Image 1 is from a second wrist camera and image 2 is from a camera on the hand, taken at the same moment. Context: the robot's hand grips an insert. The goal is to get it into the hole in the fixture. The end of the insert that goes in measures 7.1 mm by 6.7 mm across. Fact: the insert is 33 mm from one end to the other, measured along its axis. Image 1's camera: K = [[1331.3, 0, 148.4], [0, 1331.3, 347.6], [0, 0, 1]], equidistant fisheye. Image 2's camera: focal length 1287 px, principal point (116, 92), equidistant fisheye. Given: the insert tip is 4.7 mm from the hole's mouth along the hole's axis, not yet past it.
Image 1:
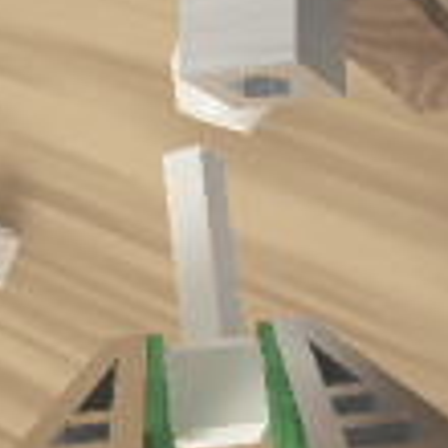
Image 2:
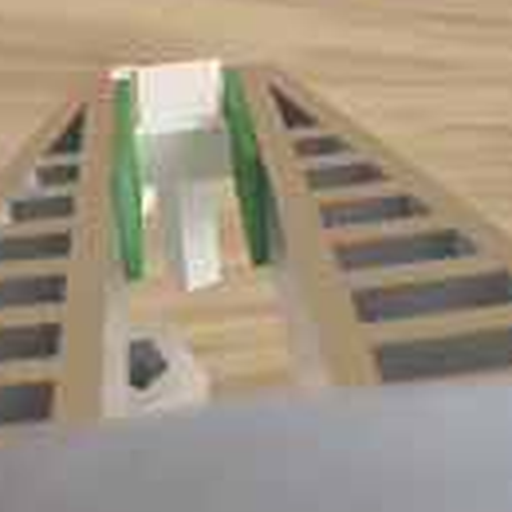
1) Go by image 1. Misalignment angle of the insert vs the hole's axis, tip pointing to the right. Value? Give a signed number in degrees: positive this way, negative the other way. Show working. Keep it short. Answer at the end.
Tip at (189, 154)
30 mm back along its center line: (218, 413)
If it were straight, that would be at (183, 416)
The difference has a component of 35.4 px to the right
At about 9.06 px/mm, that's 35.4 / 9.06 = 3.9 mm
Its back end leans asin(3.9 / 30) = 7° that way, so its tip points to the left
Answer: -7

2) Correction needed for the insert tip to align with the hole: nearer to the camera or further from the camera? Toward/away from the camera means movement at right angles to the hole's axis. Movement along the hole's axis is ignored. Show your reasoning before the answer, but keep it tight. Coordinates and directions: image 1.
Image 1: tip at (189, 154), hole at (263, 86)
Image 2: tip at (195, 271), hole at (135, 363)
Let g be the gap along the axis, d the offset away from image 1's camera, and s the offset to the right in image 1
s ≈ -8.1 mm
In image 1 it looks 7.8 mm out along the axis: 0.95 g + 0.31 d + 0.01 s = 7.8
In image 2 it looks 12.3 mm out along the axis: 0.6 g + 0.79 d - 0.07 s = 12.3
Solving: g = 4.6 mm, d = 11.4 mm
Answer: nearer

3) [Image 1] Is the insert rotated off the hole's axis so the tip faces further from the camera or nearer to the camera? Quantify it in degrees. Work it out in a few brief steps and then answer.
If it were straight, the insert would be seen about 75° from end-on
It's seen about 71° from end-on
Its back end leans 75 - 71 = 4° nearer to the camera, so its tip points further from the camera
Answer: further, 4°

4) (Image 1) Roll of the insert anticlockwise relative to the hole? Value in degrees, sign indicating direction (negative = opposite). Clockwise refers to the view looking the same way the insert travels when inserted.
-27

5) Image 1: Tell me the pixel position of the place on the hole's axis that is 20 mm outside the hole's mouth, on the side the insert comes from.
(261, 270)

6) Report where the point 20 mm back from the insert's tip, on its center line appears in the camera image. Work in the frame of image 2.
(184, 168)

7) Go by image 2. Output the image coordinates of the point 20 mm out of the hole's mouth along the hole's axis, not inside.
(141, 258)

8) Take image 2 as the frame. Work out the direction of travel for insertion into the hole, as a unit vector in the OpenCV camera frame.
[-0.02, 0.76, 0.66]

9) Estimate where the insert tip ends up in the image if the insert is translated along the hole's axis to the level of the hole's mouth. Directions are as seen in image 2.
(192, 294)

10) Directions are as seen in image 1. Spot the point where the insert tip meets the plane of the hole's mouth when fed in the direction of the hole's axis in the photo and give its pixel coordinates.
(190, 115)

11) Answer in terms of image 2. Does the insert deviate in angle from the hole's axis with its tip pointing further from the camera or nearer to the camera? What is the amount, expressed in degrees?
further, 5°

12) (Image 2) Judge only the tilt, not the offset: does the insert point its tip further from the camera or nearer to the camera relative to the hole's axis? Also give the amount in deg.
further, 5°
